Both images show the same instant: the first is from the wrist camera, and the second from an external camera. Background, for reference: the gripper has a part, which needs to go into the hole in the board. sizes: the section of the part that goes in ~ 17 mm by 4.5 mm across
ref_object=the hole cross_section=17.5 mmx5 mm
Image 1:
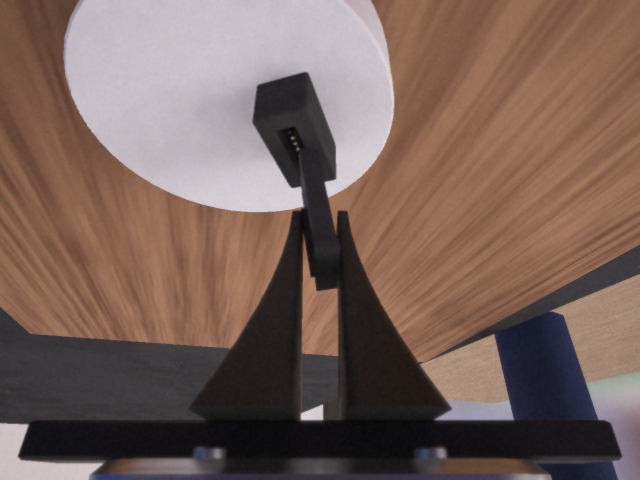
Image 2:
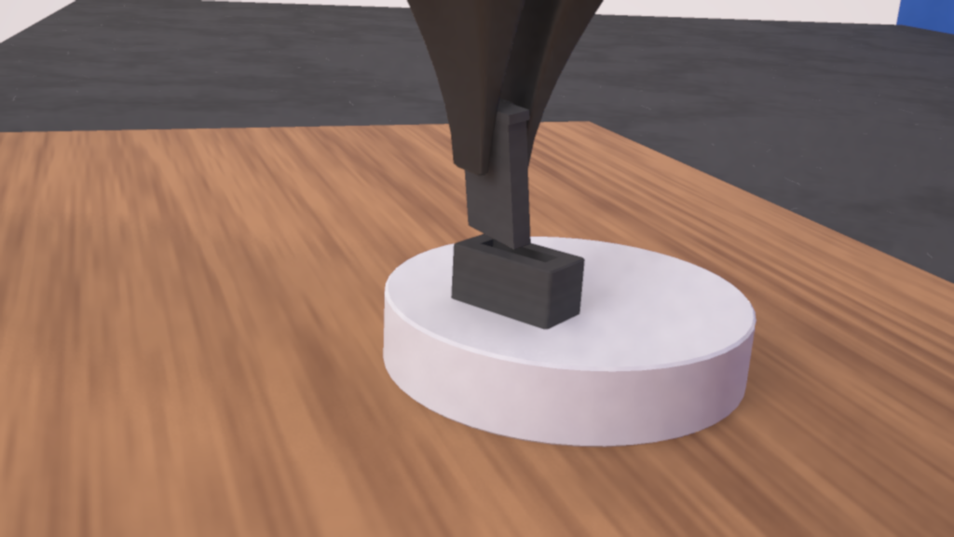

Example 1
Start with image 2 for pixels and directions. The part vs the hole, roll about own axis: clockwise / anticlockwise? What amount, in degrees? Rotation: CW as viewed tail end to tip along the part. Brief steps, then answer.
Across its tip, its midline runs from [490, 238] to [507, 232]
Matched to the hole, that would run from [492, 238] to [505, 231]
So it's rolled about 17° clockwise
So: clockwise, 17°
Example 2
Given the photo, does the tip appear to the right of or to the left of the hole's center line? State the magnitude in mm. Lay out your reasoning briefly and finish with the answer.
Tip at [498, 235], hole at [518, 250]
Gap along the axis ≈ 2.6 mm
Pushed straight in, it lands at [498, 246]
Its miss has a component of 20.6 px to the left
Scale that way ≈ 4.62 px/mm
Offset = 20.6 / 4.62 = 4.5 mm
So: left, 4.5 mm
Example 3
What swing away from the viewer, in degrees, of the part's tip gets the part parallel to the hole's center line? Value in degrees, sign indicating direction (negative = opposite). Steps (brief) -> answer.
If it were straight, the part would be seen about 73° from end-on
It's seen about 66° from end-on
Its tail end leans 73 - 66 = 7° toward the viewer, so its tip points away from the viewer
So: -7
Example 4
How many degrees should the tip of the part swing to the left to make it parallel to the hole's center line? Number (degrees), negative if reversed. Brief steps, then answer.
Tip at [498, 235]
20 mm back along its center line: [494, 147]
If it were straight, that would be at [504, 144]
The difference has a component of 9.9 px to the left
At about 4.79 px/mm, that's 9.9 / 4.79 = 2.1 mm
Its tail end leans asin(2.1 / 20) = 6° that way, so its tip points to the right
So: 6
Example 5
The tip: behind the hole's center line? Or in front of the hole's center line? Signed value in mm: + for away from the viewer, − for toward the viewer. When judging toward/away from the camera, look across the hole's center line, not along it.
1.4
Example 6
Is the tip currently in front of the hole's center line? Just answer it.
no
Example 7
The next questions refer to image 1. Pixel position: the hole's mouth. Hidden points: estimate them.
[297, 153]
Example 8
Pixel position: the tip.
[308, 171]
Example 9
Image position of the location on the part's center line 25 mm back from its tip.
[324, 253]
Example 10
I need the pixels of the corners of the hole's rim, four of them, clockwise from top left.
[275, 130], [295, 126], [317, 173], [300, 177]
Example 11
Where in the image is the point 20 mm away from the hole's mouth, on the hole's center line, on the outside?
[295, 218]
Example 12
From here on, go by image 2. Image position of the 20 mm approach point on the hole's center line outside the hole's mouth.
[524, 159]
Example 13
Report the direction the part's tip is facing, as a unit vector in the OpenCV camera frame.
[0.06, 0.90, 0.43]
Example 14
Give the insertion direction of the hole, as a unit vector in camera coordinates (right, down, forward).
[-0.05, 0.94, 0.33]
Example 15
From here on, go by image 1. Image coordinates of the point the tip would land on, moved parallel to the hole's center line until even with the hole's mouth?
[308, 163]
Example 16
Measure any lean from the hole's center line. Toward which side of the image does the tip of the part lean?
Left
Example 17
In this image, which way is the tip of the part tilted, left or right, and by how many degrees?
Left, 9 degrees
